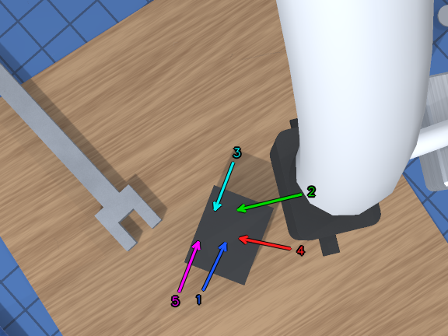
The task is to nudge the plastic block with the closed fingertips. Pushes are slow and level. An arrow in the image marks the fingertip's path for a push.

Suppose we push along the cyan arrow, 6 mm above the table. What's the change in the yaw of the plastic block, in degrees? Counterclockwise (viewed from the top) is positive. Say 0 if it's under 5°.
27
